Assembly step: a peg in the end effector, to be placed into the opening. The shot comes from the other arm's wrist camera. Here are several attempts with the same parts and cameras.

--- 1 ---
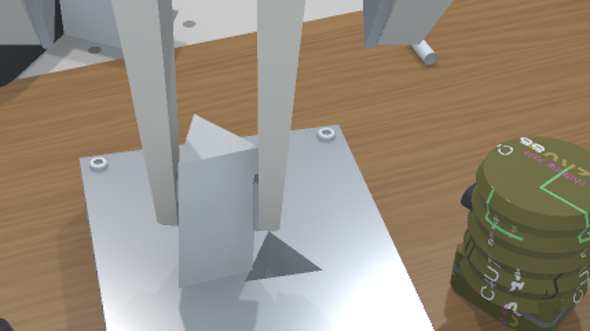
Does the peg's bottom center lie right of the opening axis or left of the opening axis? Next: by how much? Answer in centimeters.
Left, 1.94 cm

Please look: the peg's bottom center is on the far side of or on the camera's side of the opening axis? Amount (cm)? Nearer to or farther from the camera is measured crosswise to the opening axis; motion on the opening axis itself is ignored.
Camera's side, 0.28 cm

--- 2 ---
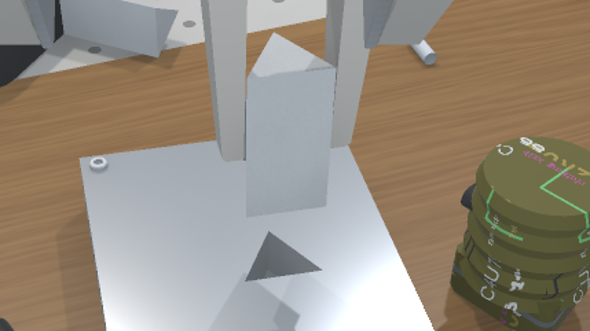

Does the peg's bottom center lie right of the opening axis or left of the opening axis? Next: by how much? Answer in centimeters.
0.00 cm

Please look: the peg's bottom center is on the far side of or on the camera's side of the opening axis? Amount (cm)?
0.00 cm

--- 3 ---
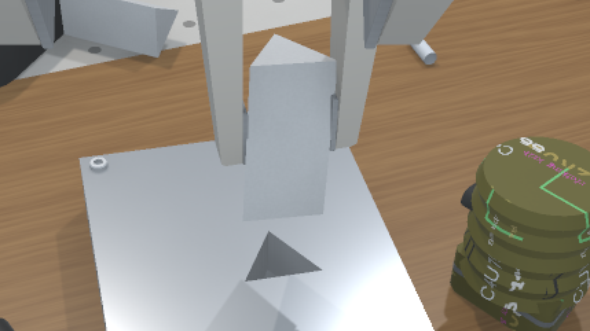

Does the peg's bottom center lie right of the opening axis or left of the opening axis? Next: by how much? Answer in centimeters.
Left, 0.09 cm

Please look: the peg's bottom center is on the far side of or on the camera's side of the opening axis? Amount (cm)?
Camera's side, 0.37 cm

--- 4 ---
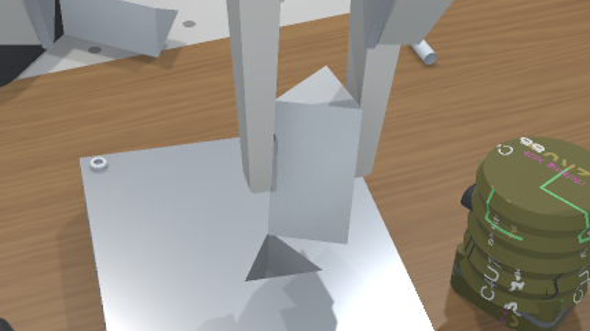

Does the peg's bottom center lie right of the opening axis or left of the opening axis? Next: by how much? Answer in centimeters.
Right, 0.81 cm

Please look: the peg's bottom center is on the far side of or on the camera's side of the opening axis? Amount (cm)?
Far side, 0.14 cm

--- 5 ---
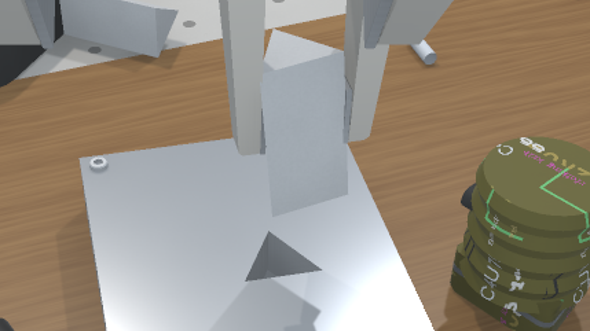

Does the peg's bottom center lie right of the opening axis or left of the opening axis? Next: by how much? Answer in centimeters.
Right, 0.53 cm

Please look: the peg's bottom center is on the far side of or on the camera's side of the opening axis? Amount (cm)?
Far side, 0.14 cm

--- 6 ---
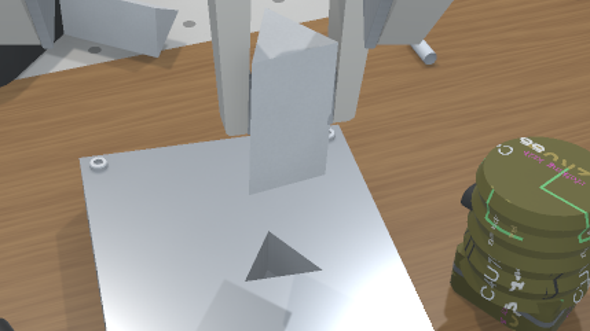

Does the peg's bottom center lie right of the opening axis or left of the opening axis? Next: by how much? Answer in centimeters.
Left, 0.09 cm

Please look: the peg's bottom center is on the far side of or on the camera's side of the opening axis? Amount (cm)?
Far side, 0.36 cm

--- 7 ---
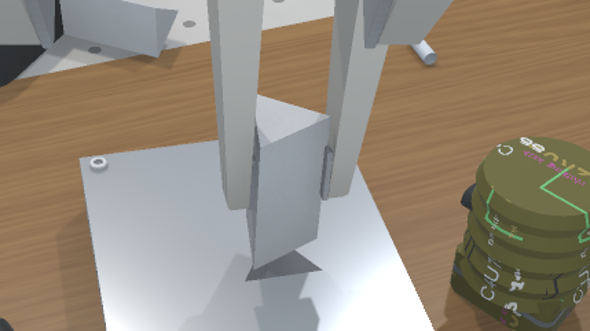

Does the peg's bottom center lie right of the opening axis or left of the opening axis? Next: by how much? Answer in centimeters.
Left, 0.19 cm

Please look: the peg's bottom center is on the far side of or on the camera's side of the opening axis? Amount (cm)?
Camera's side, 0.08 cm

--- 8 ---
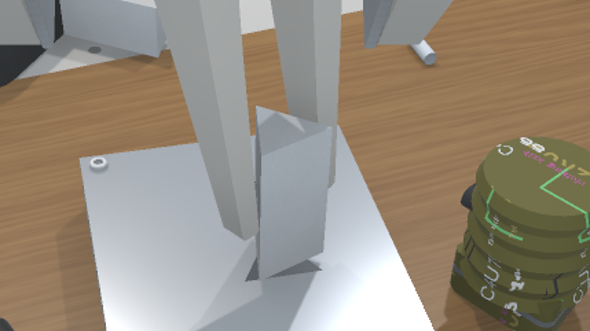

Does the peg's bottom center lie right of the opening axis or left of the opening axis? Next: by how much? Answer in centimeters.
0.00 cm

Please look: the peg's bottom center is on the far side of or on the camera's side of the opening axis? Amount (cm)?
0.00 cm
